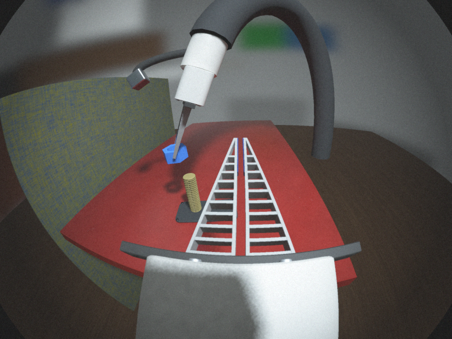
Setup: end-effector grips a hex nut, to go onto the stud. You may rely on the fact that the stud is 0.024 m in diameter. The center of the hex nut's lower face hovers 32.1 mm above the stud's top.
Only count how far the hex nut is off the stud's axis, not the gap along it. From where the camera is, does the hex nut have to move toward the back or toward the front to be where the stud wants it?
front

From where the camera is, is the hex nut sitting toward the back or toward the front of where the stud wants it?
back

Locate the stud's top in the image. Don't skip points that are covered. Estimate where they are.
(189, 175)

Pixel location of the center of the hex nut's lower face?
(176, 158)

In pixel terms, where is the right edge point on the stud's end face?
(194, 174)

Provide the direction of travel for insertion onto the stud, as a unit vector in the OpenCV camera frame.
[0.07, 0.89, 0.45]

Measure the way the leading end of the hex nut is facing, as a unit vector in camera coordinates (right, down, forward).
[0.10, 0.85, 0.51]

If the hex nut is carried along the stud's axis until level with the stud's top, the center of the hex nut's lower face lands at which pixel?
(179, 174)
